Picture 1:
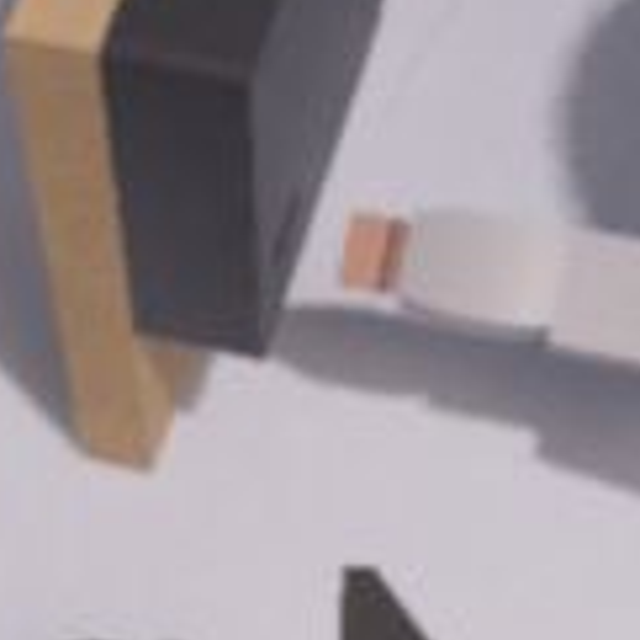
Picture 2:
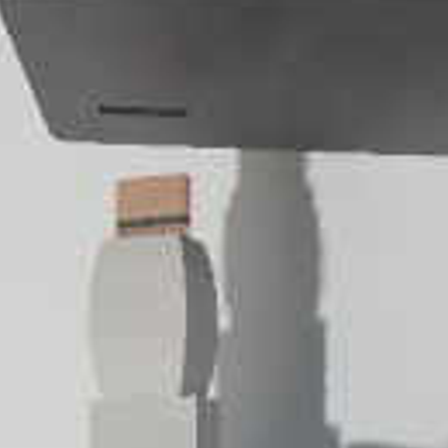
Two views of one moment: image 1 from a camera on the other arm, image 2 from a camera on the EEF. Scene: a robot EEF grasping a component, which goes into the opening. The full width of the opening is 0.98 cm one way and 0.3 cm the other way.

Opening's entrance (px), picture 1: (287, 225)
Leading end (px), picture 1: (344, 247)
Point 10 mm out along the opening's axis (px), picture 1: (372, 243)
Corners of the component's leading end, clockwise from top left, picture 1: (351, 211), (352, 214), (336, 283), (336, 279)
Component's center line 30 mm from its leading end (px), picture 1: (602, 299)
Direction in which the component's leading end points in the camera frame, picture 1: [-0.97, -0.22, 0.13]
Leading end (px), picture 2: (153, 177)
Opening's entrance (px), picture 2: (144, 111)
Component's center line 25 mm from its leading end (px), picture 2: (154, 400)
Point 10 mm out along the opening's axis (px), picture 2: (140, 201)
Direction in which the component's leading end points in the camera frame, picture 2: [0.00, -1.00, 0.02]
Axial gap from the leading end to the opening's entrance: 6.5 mm
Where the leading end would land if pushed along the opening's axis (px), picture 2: (155, 121)
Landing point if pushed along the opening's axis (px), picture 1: (290, 235)
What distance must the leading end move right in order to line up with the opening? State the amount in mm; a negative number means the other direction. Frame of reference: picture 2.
-1.4
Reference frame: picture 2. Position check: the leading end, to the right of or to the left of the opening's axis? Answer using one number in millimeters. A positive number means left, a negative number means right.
-1.4
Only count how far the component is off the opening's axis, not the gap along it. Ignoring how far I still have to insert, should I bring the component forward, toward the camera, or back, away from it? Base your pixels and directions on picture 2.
I should bring it forward.
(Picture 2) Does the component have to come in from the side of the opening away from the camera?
Yes
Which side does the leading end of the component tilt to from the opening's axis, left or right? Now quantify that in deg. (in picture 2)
Left, 3°
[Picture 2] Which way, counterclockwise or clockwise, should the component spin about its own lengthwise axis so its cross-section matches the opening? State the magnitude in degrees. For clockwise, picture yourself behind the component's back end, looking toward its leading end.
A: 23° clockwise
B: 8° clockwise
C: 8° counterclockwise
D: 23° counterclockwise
A
